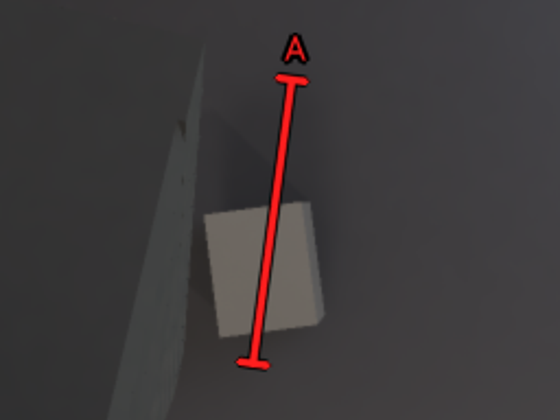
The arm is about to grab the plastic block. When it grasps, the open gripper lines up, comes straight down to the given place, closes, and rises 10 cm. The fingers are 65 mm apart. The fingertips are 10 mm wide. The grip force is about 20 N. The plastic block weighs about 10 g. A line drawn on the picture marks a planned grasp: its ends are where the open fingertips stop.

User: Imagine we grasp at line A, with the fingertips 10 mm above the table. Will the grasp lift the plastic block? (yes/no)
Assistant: yes
